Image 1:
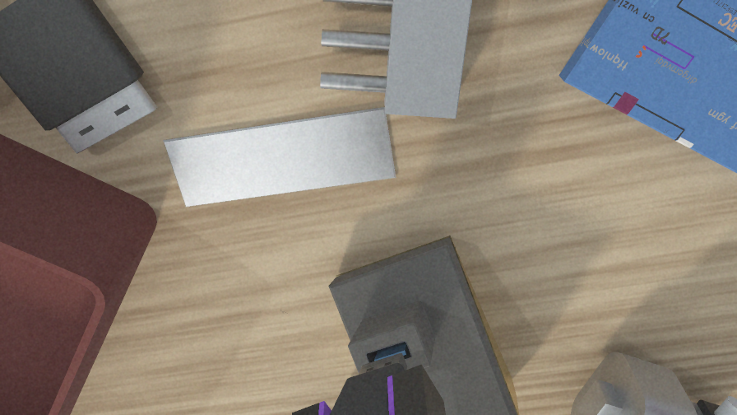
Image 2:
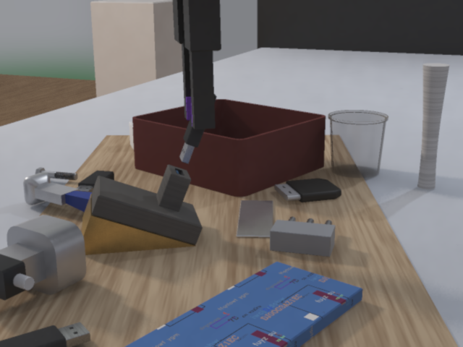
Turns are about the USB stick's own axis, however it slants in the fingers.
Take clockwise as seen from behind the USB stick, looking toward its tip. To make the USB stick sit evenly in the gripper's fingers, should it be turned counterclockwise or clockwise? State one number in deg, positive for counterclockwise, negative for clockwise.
3
